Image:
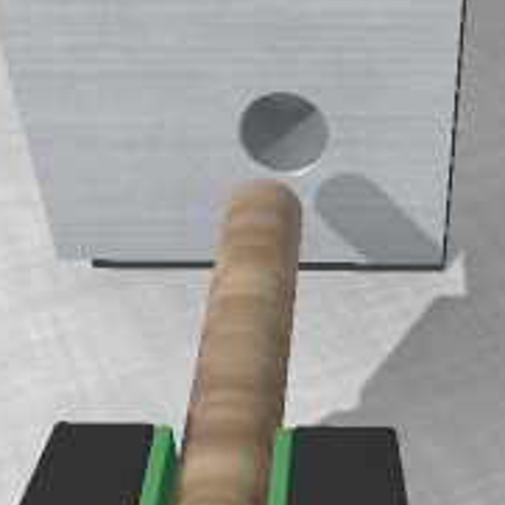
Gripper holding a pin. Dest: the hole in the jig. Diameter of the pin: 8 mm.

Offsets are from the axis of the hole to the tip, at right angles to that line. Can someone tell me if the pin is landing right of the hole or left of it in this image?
It's landing left of it.
